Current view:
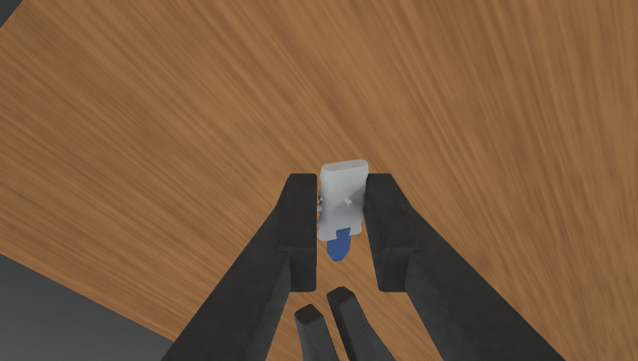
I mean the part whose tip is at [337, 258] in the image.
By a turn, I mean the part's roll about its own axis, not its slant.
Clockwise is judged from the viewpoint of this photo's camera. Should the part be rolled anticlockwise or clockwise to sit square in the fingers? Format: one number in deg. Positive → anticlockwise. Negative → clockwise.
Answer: -22.0
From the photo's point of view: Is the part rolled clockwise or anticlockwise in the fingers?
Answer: Anticlockwise
